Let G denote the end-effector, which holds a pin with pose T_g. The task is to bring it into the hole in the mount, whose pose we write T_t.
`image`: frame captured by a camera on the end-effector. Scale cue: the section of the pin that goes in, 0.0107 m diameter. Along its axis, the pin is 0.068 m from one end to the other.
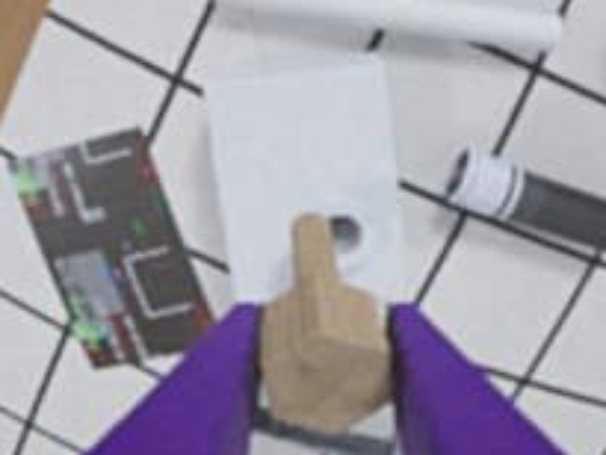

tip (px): [310, 229]
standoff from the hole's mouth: 11.7 mm
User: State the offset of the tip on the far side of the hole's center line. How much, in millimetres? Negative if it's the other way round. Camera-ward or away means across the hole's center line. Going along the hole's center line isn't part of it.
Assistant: -6.1
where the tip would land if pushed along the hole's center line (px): [311, 216]
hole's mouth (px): [340, 236]
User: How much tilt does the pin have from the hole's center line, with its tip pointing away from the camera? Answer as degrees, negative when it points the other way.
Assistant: -6
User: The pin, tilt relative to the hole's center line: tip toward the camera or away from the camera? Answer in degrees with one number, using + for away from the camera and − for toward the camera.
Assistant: -6
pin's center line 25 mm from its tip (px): [315, 275]
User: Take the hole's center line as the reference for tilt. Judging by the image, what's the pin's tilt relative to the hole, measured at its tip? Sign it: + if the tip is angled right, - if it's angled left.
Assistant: -4°
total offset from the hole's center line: 10.1 mm
